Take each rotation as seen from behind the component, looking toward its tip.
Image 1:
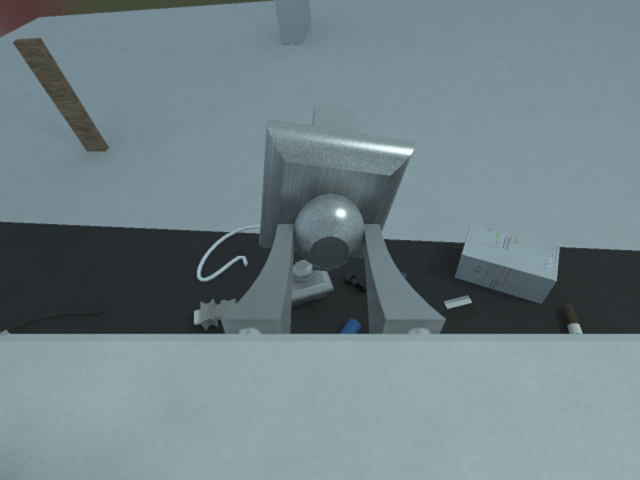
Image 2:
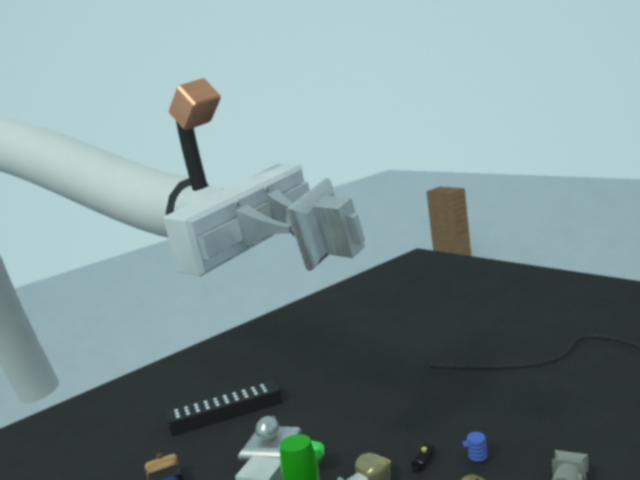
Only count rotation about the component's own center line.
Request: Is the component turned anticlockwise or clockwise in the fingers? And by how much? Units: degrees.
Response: 9° clockwise
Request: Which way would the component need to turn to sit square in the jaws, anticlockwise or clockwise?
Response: Anticlockwise
